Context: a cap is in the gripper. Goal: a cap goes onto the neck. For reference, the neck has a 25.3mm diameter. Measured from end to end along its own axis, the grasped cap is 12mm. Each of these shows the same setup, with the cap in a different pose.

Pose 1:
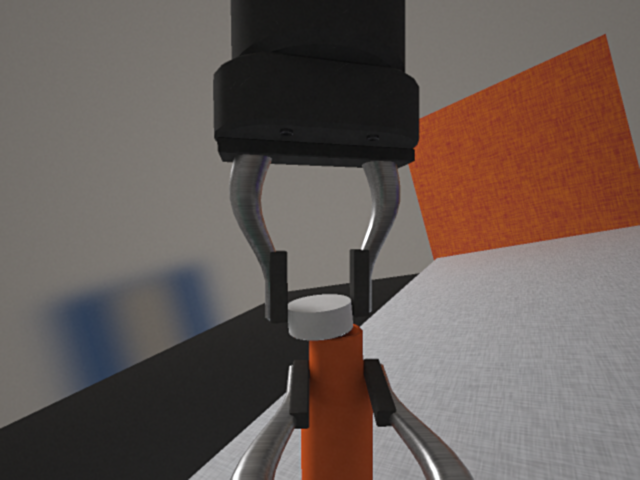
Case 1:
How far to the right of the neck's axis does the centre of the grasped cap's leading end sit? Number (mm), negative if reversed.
-7.0
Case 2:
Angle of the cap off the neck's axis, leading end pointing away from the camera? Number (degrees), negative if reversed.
1
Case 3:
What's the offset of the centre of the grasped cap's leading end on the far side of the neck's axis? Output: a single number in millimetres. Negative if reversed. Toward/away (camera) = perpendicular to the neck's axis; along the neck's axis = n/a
-2.3
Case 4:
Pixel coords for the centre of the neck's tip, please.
[336, 329]

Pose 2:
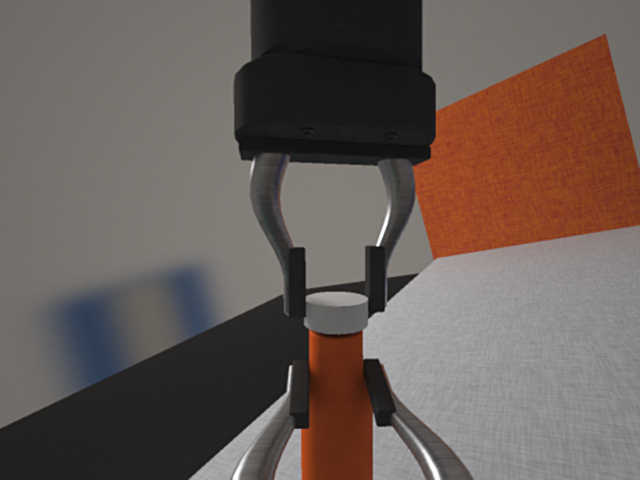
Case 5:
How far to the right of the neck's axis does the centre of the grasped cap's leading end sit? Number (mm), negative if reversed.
0.0
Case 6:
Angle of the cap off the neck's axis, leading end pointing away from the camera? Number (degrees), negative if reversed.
0
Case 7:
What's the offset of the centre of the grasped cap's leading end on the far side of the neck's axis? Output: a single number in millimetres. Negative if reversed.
0.0
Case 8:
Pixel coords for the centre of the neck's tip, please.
[336, 329]

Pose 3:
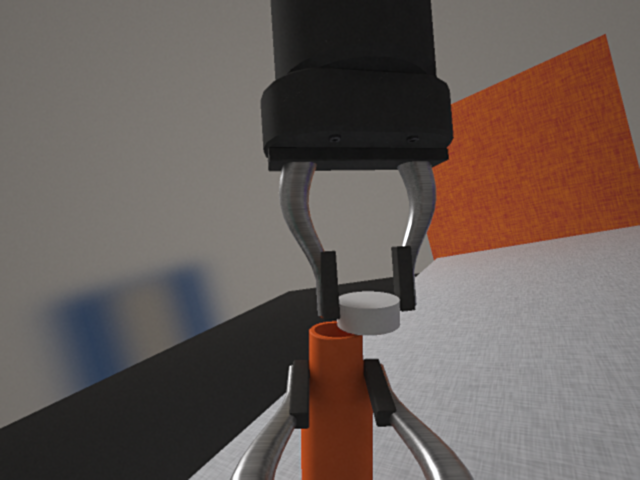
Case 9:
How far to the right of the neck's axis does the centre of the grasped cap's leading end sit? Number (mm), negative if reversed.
15.3
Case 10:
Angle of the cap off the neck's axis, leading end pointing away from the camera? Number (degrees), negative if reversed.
2
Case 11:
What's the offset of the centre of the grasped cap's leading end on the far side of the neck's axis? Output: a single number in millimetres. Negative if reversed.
4.4
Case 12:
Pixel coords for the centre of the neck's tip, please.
[336, 329]

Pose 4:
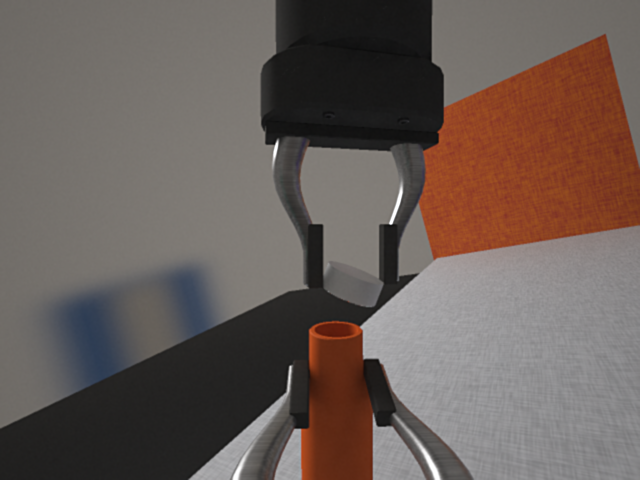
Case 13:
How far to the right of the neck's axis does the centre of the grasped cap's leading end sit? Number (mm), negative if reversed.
5.7
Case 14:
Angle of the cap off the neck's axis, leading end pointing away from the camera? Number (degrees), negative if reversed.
3
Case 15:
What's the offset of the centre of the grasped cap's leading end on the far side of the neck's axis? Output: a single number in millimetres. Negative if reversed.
13.6
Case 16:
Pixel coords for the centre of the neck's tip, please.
[336, 329]

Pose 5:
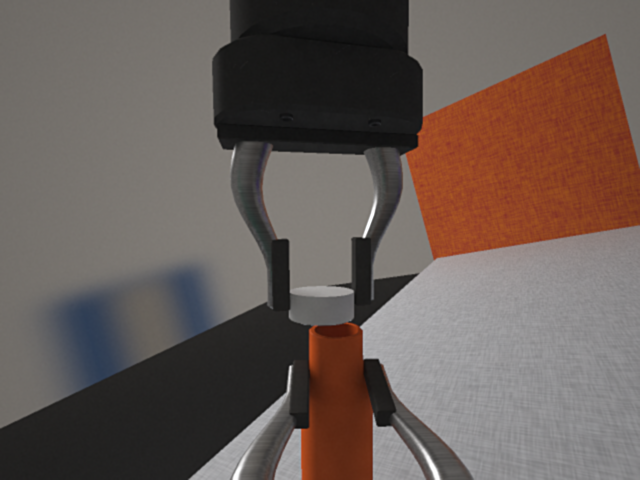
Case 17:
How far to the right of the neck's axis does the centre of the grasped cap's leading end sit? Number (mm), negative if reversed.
-6.8
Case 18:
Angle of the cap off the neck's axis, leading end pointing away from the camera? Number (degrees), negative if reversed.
-2
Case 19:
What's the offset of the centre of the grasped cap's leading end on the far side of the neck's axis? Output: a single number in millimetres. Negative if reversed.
-2.7
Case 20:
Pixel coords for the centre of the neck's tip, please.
[336, 329]

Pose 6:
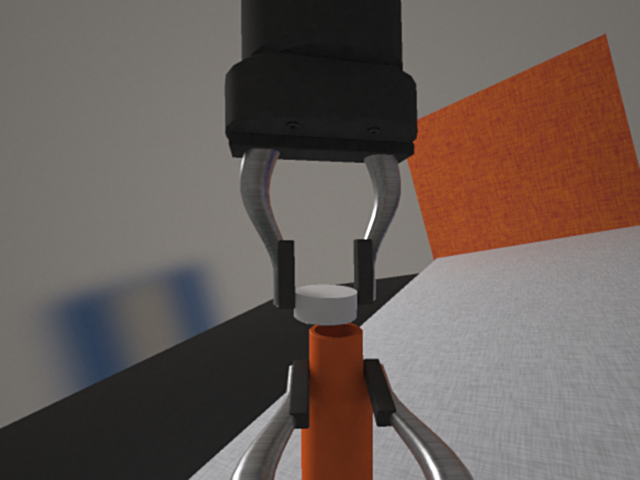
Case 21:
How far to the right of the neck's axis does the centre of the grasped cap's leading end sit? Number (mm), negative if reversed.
-5.1
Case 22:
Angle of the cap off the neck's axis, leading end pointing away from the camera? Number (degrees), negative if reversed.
1
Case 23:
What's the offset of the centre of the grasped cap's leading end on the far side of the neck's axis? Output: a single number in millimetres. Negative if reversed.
1.9
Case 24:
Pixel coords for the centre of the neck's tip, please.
[336, 329]
